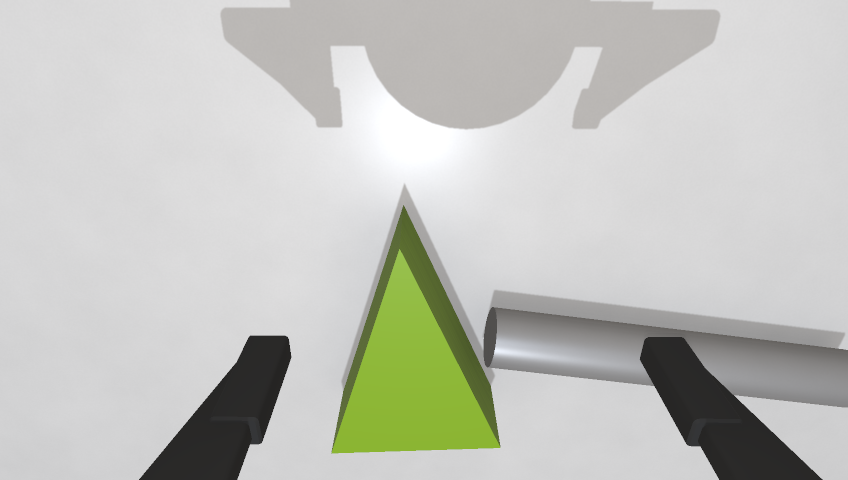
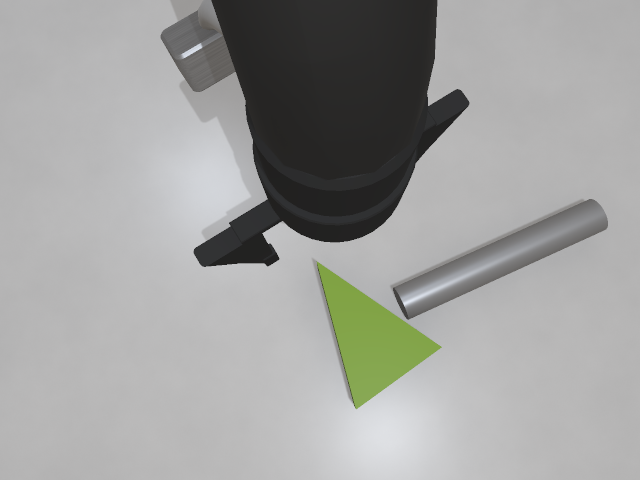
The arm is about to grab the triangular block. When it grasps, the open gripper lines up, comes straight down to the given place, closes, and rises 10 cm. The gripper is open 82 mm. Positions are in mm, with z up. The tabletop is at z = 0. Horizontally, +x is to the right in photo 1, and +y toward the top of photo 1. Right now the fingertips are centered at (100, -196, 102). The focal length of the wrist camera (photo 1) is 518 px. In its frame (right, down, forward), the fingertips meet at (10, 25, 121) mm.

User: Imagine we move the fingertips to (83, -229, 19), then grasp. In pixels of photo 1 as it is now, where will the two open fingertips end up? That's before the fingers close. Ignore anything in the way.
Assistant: (304, 280) and (506, 281)

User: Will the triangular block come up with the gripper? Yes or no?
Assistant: Yes
